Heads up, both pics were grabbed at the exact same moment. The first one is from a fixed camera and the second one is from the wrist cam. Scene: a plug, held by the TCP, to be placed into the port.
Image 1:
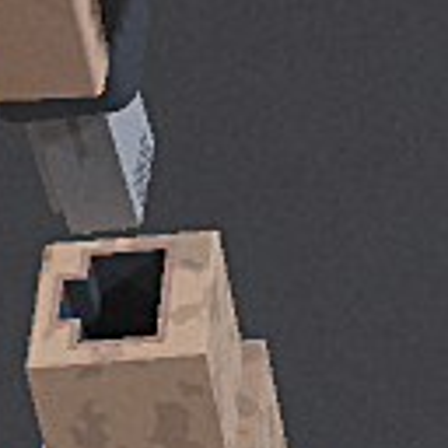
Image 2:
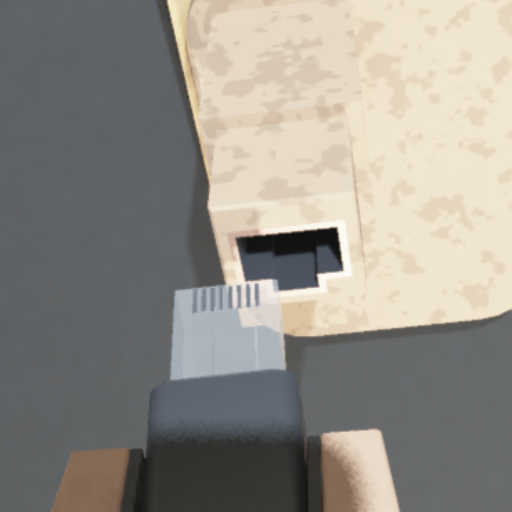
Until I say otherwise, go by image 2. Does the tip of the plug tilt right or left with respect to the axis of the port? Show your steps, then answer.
Tip at (229, 303)
20 mm back along its center line: (230, 453)
If it were straight, that would be at (219, 448)
The difference has a component of 10.9 px right
At about 10.12 px/mm, that's 10.9 / 10.12 = 1.1 mm
Its rear end leans asin(1.1 / 20) = 3° that way, so its tip points left
Answer: left

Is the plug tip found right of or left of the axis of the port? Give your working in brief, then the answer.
Tip at (229, 303), port at (290, 254)
Gap along the axis ≈ 6.8 mm
Pushed straight in, it lands at (232, 262)
Its miss has a component of 57.7 px left
Scale that way ≈ 8.28 px/mm
Offset = 57.7 / 8.28 = 7.0 mm
Answer: left

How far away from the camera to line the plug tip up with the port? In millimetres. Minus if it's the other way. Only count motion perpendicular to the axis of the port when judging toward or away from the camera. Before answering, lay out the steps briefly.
Image 2: tip at (229, 303), port at (290, 254)
Image 1: tip at (113, 189), port at (122, 295)
Let g be the gap along the axis, d the offset away from image 2's camera, and s the offset to the right in image 2
s ≈ -7.0 mm
In image 2 it looks 5.5 mm out along the axis: 0.67 g + 0.74 d + 0.03 s = 5.5
In image 1 it looks 1.3 mm across the axis (right is positive): -0.92 d - 0.4 s = 1.3
Solving: g = 6.7 mm, d = 1.6 mm
Answer: -1.6

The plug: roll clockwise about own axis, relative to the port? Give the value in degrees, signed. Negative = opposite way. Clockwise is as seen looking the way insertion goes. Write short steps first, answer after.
Across its tip, its midline runs from (179, 308) to (279, 297)
Matched to the port, that would run from (180, 310) to (279, 296)
So it's rolled about 2° clockwise
Answer: 2

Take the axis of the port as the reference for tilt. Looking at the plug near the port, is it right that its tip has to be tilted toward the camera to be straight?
No

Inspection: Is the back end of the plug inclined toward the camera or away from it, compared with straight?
The back end is inclined 3° away from the camera.
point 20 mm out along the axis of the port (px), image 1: (84, 125)
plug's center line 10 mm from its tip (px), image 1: (88, 108)
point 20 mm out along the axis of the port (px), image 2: (290, 384)
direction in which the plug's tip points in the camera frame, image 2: [-0.07, -0.59, 0.80]
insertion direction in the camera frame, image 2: [-0.02, -0.56, 0.83]
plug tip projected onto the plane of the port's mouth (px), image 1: (125, 245)
